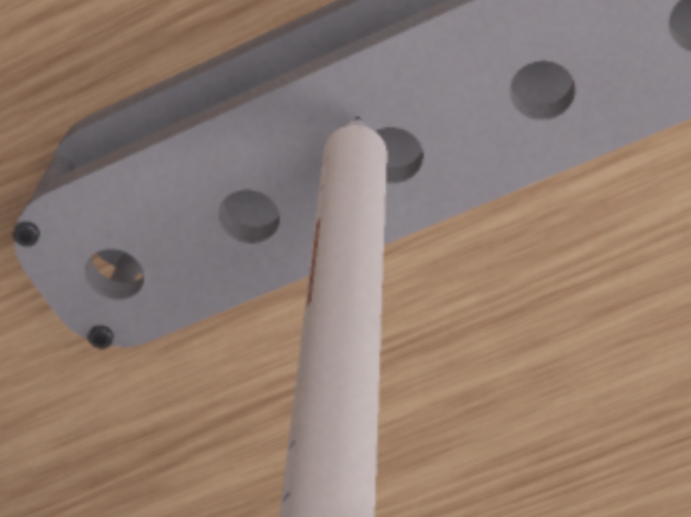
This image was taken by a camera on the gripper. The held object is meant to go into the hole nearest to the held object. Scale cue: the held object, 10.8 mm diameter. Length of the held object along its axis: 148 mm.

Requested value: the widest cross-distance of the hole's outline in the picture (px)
64

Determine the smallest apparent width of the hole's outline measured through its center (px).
56

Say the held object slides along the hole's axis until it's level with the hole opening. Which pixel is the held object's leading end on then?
(358, 115)

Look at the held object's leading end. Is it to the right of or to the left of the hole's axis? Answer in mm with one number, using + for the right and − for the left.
-7.0

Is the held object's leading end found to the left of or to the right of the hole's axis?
left

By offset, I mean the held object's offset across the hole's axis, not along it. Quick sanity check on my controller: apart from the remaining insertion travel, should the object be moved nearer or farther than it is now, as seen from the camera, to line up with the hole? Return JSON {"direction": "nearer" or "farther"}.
{"direction": "farther"}

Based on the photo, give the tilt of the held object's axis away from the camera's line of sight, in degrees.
25

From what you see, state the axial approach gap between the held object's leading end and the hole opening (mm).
1.3

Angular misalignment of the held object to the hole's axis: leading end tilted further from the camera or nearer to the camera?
further

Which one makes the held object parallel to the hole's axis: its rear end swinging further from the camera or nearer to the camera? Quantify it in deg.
2 degrees further

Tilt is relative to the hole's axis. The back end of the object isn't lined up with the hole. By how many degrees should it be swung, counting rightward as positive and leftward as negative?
-2°

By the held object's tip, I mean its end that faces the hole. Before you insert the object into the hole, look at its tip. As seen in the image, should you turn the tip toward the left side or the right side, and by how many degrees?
The right side, 2 degrees

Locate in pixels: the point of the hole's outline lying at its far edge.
(387, 183)

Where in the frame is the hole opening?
(391, 155)

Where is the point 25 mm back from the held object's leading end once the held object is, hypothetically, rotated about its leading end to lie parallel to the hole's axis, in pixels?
(347, 187)

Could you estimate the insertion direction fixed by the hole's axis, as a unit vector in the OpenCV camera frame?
[0.05, -0.48, 0.88]

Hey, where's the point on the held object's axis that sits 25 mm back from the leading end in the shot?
(352, 183)

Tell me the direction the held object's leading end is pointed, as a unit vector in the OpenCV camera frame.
[0.01, -0.45, 0.89]

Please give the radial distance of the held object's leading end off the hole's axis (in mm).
10.0
